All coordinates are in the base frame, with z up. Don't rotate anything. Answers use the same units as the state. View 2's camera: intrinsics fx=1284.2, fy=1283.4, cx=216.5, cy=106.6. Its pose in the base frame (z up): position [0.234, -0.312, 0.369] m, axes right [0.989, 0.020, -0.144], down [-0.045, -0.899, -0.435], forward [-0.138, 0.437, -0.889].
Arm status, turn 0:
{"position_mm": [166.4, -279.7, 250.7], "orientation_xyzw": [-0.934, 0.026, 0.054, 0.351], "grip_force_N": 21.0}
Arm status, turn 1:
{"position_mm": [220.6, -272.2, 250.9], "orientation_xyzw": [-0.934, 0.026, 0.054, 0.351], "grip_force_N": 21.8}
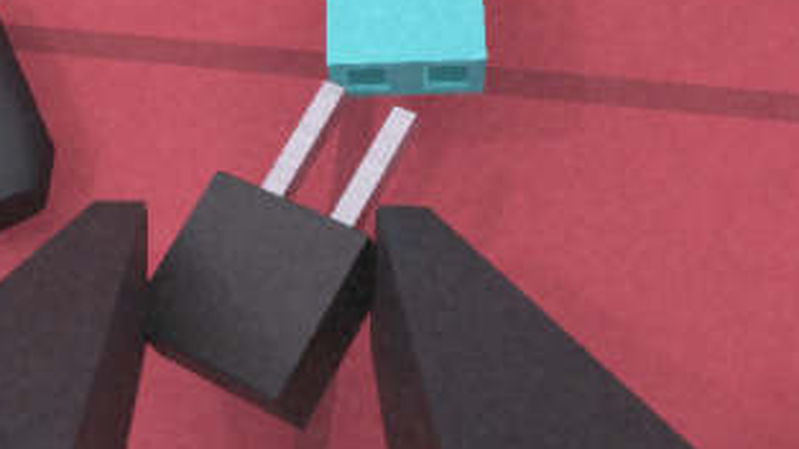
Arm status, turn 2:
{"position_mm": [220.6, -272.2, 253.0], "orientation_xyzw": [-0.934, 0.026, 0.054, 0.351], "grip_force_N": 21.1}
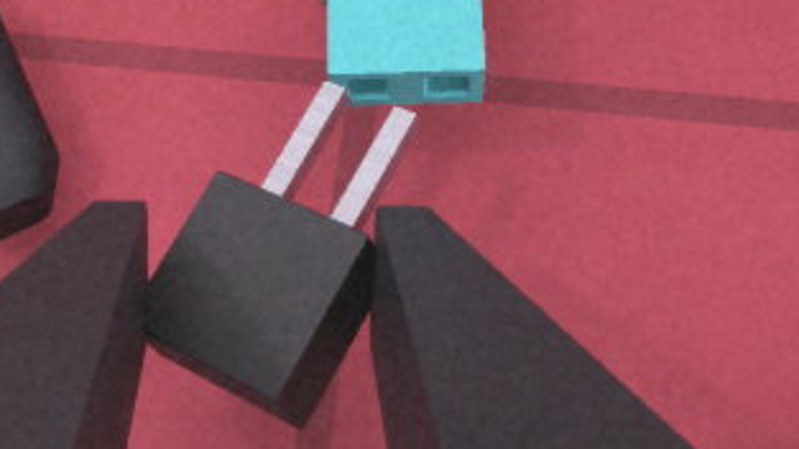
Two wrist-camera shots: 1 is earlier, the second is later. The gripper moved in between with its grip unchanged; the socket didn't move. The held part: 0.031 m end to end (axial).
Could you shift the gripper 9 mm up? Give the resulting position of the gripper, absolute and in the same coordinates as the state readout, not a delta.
[220.6, -272.2, 262.0]
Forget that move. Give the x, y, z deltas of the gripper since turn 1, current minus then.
[0.0, 0.0, 2.1]
